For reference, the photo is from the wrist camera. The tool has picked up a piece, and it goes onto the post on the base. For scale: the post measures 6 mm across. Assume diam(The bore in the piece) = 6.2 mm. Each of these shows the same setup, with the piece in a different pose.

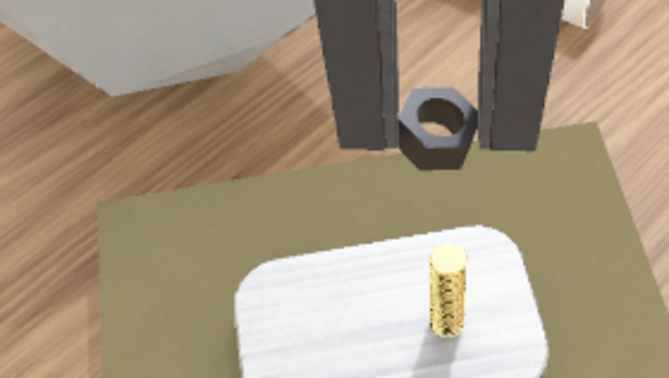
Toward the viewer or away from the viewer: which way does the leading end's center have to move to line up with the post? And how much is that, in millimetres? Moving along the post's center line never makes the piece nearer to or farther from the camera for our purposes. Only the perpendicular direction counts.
Away, 1.4 mm

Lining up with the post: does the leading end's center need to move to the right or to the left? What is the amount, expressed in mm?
Right, 2.4 mm

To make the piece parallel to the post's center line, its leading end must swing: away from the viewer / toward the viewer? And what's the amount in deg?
Away, 1°

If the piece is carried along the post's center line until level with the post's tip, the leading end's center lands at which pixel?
[432, 265]

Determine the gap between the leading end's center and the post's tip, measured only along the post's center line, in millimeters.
30.6 mm

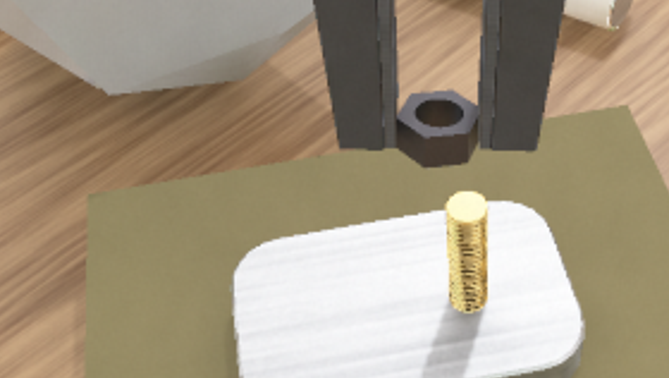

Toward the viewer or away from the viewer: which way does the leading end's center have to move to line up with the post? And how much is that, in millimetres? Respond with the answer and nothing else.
Toward, 0.5 mm

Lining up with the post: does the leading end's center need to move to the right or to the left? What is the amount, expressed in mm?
Right, 3.6 mm

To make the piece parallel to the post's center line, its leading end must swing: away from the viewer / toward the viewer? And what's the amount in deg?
Away, 8°

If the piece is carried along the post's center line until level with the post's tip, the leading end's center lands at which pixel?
[440, 203]

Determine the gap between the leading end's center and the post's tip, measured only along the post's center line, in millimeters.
11.3 mm

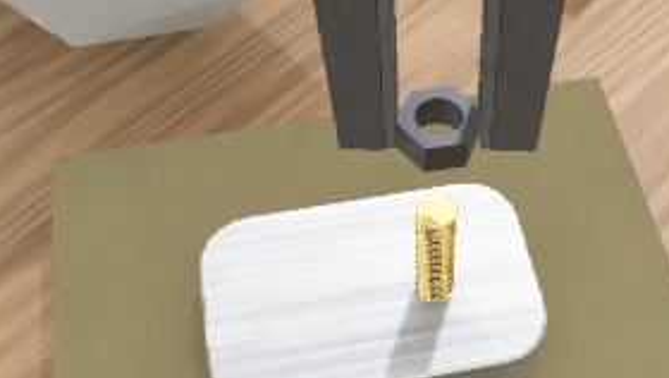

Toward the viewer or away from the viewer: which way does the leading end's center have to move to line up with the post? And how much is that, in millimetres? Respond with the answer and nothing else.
Toward, 2.4 mm

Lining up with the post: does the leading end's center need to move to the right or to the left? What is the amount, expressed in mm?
Right, 0.1 mm

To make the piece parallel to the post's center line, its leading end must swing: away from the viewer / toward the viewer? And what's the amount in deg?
Away, 1°

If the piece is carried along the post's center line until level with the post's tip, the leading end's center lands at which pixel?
[436, 194]

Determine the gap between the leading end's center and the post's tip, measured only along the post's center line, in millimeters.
11.8 mm
